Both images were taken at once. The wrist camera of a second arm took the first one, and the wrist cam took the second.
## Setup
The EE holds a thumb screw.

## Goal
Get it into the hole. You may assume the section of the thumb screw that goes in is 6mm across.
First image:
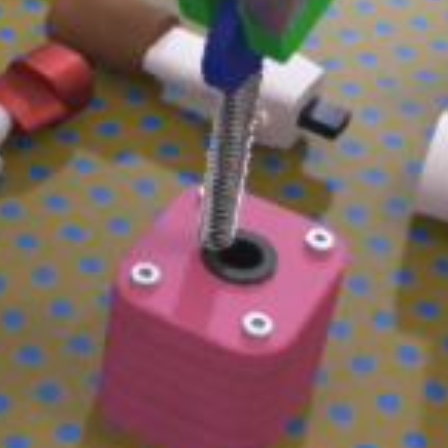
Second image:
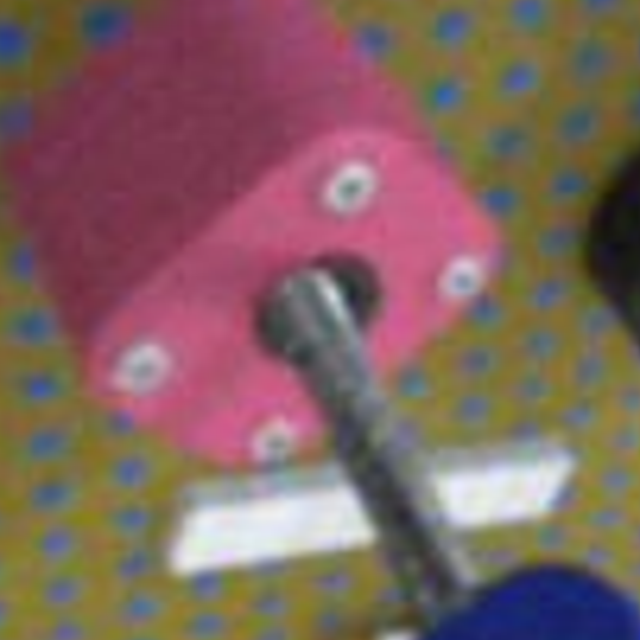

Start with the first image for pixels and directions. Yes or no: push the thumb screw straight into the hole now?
No. Swing the thumb screw's back end 3 deg away from the viewer, pivoting on its leading end. Shift the thumb screw 4 mm to the right and 2 mm toward the viewer. Then push it straight in.
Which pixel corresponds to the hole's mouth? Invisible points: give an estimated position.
(239, 253)
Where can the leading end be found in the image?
(214, 237)
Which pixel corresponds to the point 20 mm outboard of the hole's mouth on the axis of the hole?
(260, 154)
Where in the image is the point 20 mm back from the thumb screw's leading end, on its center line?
(230, 141)
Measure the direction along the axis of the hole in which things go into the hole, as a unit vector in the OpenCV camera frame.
[-0.08, 0.74, 0.67]
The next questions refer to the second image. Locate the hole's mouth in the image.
(320, 314)
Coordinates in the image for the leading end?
(297, 293)
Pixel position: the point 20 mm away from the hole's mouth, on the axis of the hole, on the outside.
(417, 480)
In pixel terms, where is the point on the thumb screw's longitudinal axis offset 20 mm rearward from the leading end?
(384, 471)
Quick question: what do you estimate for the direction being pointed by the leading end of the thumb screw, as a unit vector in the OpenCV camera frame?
[-0.43, -0.66, 0.62]
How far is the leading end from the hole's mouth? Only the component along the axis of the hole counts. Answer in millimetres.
1 mm
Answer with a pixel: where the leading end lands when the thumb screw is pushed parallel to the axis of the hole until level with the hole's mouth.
(294, 289)
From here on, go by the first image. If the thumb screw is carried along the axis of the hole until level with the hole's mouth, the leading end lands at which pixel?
(214, 240)
